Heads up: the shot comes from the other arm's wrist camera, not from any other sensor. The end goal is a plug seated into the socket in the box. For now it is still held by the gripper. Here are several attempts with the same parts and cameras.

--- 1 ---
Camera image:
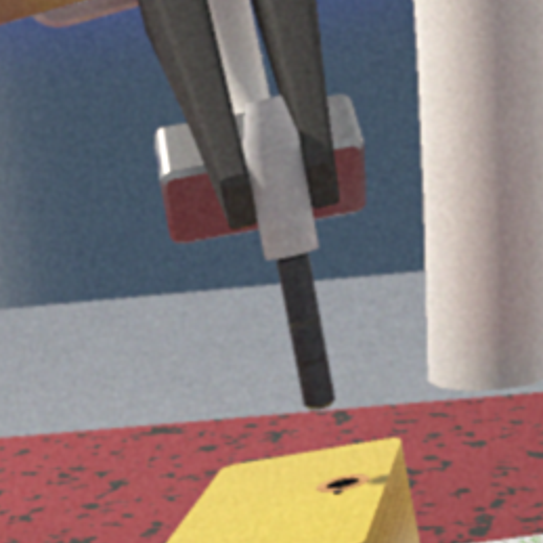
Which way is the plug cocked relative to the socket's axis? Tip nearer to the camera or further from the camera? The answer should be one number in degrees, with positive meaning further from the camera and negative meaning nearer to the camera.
0
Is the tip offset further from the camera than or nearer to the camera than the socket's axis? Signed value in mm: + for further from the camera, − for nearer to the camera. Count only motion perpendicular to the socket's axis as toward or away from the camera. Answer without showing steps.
1.8
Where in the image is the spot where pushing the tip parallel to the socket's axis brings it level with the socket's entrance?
(335,482)
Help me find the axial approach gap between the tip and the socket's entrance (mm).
15.7 mm

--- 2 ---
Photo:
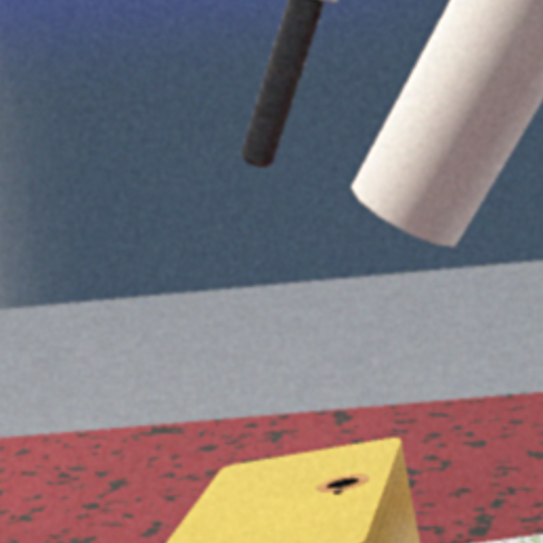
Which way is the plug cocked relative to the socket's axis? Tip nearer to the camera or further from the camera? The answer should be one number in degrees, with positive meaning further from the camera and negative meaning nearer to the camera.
13
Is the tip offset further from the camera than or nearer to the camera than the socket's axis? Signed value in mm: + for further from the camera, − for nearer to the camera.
1.8
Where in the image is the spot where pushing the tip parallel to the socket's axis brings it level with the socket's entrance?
(322,485)
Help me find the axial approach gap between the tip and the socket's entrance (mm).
62.9 mm

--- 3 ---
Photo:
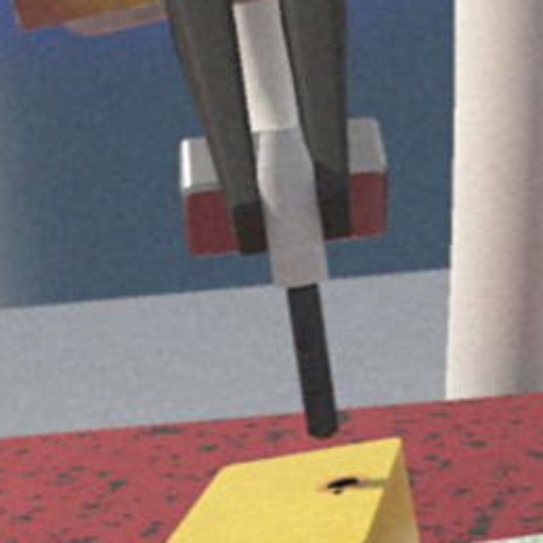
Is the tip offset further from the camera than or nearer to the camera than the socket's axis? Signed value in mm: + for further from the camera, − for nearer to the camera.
-0.7
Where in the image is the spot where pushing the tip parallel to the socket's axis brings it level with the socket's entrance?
(334,486)
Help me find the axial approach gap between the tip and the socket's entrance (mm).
10.3 mm

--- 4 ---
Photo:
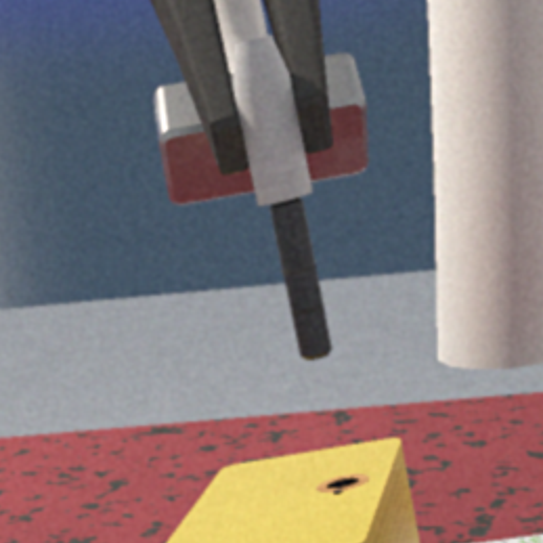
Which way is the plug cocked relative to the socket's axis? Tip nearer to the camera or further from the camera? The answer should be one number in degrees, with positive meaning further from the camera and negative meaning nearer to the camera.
0
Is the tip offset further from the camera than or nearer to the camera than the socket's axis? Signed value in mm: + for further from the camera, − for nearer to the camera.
0.0
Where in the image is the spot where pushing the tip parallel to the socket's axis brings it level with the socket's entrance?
(342,483)
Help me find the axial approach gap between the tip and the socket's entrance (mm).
25.6 mm

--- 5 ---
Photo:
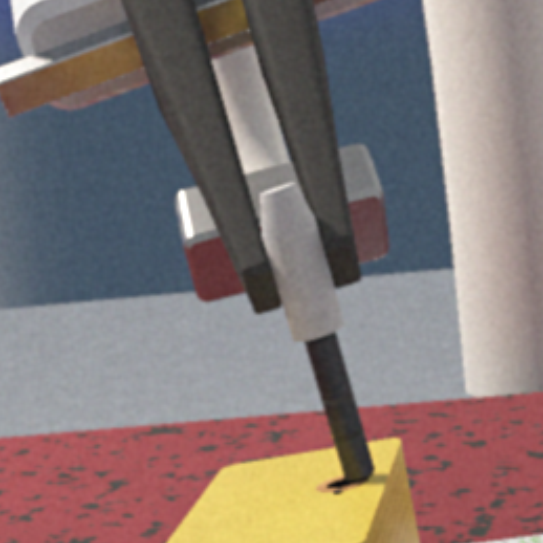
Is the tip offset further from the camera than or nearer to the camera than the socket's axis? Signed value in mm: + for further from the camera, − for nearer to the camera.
-0.3
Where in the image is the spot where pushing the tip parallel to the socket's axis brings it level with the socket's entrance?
(361,479)
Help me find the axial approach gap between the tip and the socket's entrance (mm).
0.3 mm

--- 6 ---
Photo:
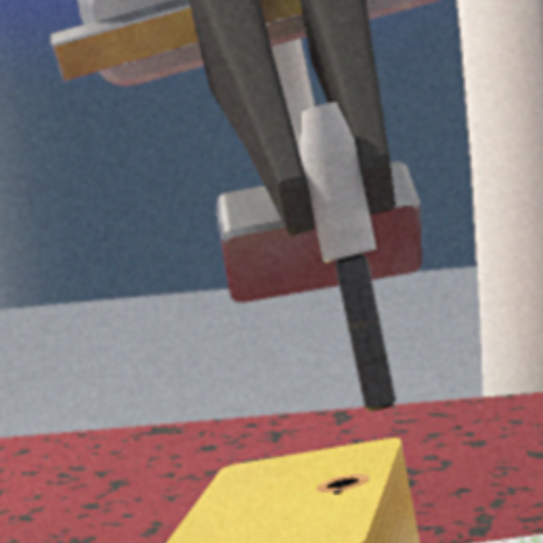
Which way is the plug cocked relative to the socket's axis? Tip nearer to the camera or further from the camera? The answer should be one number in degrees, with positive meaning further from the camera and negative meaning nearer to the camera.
-8
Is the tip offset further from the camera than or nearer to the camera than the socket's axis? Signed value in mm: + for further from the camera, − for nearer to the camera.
3.6
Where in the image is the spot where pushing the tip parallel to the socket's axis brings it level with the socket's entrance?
(392,467)
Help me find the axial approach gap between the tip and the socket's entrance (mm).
12.2 mm

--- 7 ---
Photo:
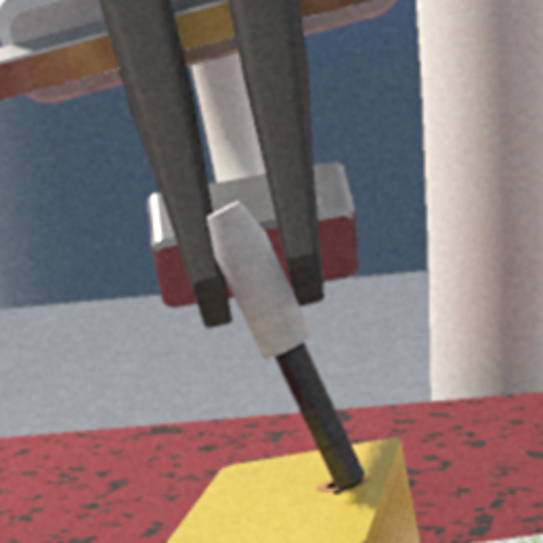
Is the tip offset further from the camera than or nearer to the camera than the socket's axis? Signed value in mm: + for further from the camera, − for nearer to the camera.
-4.2
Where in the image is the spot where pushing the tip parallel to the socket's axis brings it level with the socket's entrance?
(352,487)
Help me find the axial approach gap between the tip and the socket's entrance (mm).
0.7 mm

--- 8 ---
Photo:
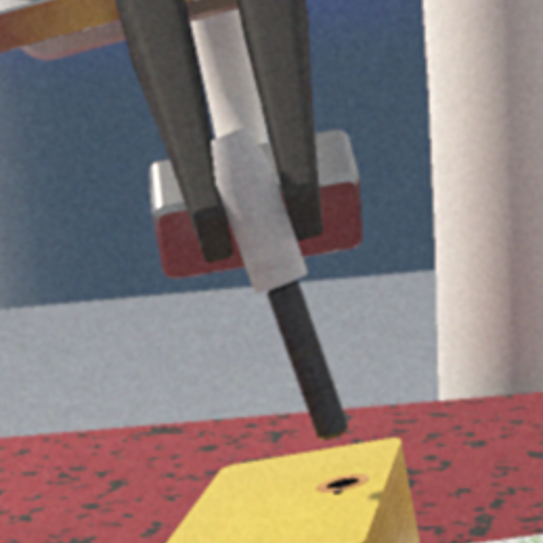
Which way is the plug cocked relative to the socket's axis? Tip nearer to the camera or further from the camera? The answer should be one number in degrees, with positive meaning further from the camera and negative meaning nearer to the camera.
-3
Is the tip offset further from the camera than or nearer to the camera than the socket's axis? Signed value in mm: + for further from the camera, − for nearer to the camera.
-9.3
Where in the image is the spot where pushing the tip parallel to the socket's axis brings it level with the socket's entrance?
(346,496)
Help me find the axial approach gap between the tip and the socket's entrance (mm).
12.1 mm
